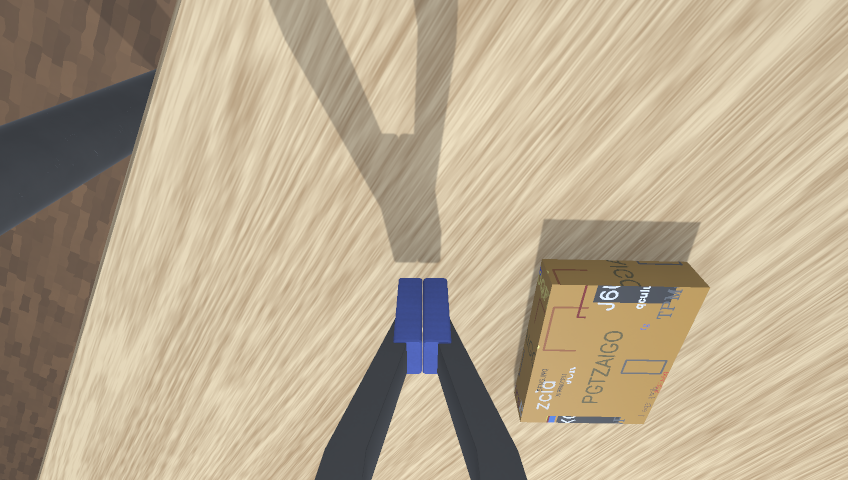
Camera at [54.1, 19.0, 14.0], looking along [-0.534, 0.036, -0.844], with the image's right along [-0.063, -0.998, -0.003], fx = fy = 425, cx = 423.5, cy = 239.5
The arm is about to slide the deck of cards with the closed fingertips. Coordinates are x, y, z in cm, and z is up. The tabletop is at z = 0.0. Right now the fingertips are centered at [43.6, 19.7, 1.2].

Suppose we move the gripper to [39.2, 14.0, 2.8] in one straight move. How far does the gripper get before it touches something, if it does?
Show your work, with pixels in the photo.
Path of the gripper's tip: [422, 293] to [570, 395]
Height above the table: 1.2 cm to 2.8 cm
Nothing is in the way.
Answer: All the way
